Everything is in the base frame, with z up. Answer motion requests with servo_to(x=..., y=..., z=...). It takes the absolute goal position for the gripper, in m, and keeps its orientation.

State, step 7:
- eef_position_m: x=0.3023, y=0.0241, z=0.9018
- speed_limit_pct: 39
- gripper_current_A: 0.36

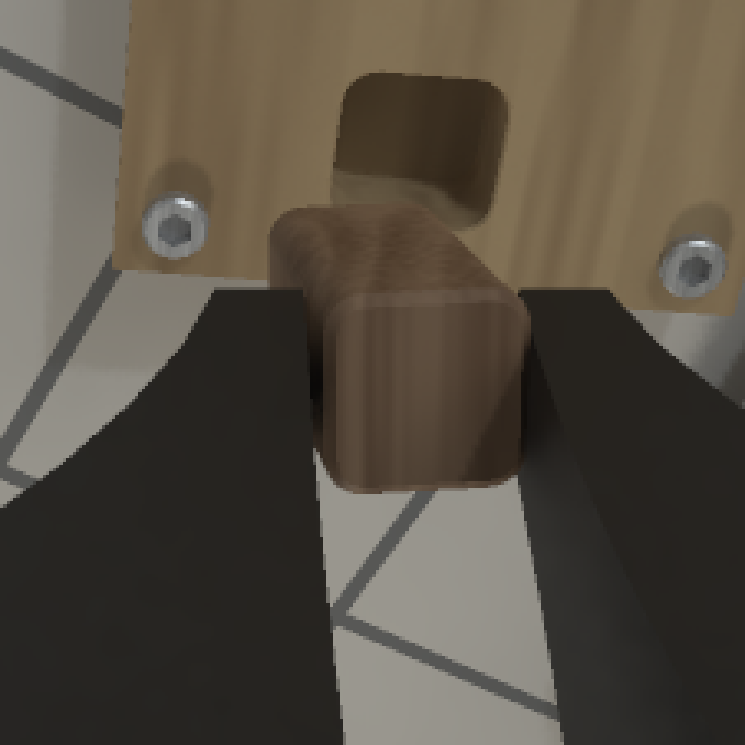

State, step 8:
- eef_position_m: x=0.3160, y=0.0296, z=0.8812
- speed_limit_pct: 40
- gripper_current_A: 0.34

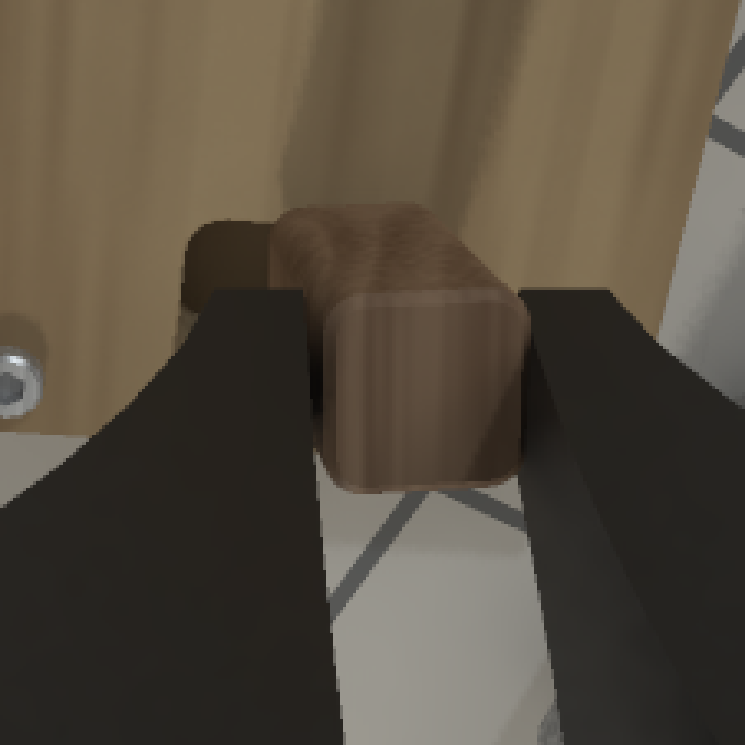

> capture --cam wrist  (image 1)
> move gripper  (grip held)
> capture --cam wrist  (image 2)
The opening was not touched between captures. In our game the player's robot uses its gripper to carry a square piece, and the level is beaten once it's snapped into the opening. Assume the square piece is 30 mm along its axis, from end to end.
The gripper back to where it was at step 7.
servo_to(x=0.3023, y=0.0241, z=0.9018)

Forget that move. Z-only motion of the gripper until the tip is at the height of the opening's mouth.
servo_to(x=0.3160, y=0.0296, z=0.8790)

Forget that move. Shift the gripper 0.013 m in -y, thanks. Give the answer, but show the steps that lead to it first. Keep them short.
Now at x=0.3160, y=0.0296, z=0.8812
Move by x=0.0000, y=-0.0130, z=0.0000
x: 0.3160 + 0.0000 = 0.3160
y: 0.0296 - 0.0130 = 0.0166
z: 0.8812 + 0.0000 = 0.8812
=> servo_to(x=0.3160, y=0.0166, z=0.8812)

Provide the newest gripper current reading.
0.34 A
